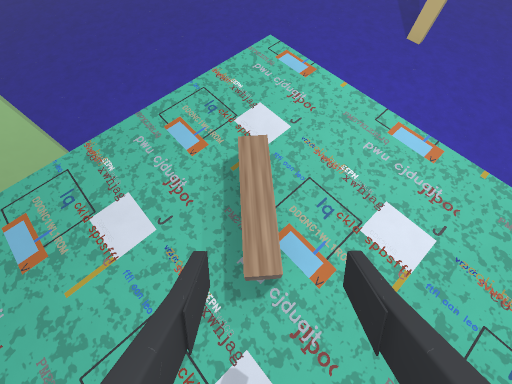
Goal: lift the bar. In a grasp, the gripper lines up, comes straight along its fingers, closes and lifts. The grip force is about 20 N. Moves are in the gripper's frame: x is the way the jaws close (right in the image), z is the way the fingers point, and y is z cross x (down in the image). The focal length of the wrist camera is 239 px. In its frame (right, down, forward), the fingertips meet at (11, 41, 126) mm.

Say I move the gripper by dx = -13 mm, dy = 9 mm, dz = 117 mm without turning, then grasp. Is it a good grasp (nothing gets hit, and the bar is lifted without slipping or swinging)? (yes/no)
yes

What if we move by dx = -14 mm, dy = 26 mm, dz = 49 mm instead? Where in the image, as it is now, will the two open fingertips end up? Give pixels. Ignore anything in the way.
(206, 257) and (301, 257)

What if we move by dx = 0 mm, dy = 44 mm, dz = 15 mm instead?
(218, 311) and (329, 311)
